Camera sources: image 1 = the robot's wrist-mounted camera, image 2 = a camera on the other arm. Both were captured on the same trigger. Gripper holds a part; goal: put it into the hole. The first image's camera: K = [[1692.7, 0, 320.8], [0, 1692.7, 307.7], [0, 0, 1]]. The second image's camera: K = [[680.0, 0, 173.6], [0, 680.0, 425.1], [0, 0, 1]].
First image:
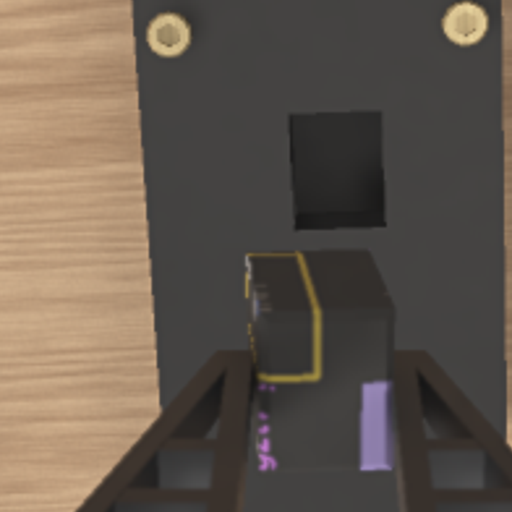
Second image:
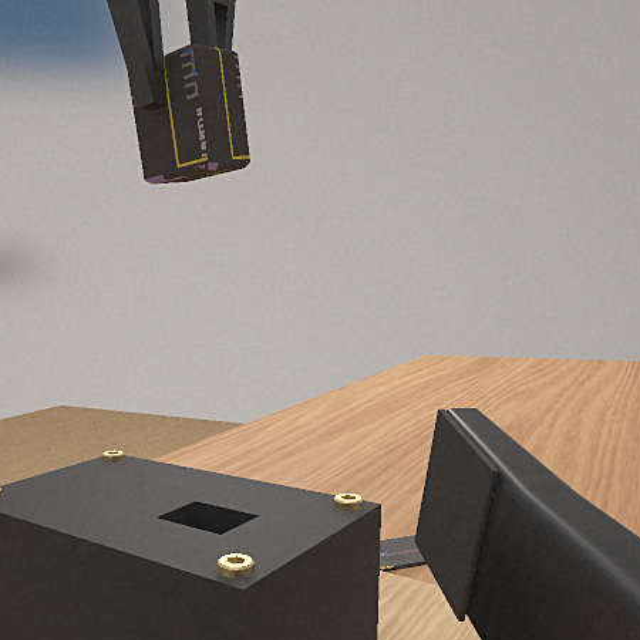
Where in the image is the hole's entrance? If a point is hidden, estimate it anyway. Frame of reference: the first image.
(337, 171)
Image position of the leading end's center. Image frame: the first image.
(307, 322)
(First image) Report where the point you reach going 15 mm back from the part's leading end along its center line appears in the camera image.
(320, 369)
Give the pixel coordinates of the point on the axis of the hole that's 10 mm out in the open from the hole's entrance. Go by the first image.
(337, 184)
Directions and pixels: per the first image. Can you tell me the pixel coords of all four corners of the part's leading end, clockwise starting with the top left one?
(254, 257), (359, 254), (358, 385), (256, 388)
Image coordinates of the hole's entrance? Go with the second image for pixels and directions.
(207, 516)
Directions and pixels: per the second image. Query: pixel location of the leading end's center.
(197, 176)
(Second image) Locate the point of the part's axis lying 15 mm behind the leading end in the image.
(186, 98)
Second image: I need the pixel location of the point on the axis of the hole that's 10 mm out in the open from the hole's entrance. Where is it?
(206, 473)
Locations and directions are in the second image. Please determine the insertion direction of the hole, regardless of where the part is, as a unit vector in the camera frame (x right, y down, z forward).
[0.03, 0.98, 0.20]
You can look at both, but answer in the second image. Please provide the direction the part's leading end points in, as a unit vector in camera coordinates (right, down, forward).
[0.15, 0.96, 0.25]
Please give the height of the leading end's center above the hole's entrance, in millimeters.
72
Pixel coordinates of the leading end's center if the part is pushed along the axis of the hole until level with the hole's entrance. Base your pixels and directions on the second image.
(206, 510)
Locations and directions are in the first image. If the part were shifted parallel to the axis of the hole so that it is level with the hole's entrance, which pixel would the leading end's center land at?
(319, 188)
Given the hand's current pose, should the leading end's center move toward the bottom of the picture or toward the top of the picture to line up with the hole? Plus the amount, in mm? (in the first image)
3 mm up
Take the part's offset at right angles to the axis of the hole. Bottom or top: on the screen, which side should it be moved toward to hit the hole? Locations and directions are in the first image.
top
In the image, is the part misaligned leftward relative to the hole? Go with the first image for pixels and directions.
Yes
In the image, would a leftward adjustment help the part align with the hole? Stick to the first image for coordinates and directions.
No
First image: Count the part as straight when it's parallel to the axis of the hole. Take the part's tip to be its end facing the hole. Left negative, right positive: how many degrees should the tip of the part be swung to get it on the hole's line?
7°
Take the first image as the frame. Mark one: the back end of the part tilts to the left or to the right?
right
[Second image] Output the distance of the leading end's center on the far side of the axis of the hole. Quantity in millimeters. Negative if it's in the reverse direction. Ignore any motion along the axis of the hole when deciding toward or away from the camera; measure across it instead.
+4
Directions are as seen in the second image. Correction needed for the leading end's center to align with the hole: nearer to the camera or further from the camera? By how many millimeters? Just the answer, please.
4 mm nearer
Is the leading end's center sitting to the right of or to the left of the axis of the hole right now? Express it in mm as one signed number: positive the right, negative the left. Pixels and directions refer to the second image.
0
